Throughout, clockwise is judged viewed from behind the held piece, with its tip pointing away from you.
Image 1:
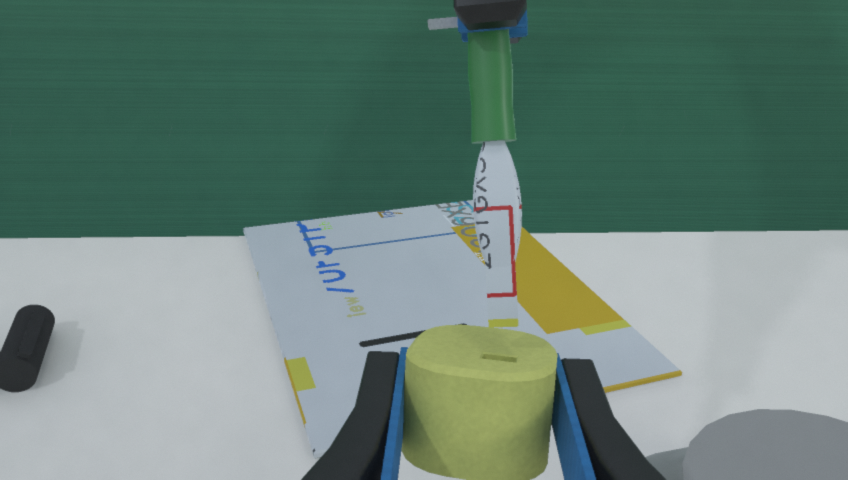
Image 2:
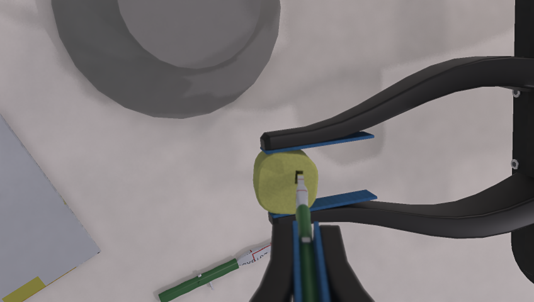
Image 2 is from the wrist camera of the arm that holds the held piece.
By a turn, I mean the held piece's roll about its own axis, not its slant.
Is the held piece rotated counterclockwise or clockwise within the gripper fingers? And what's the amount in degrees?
counterclockwise, 1°
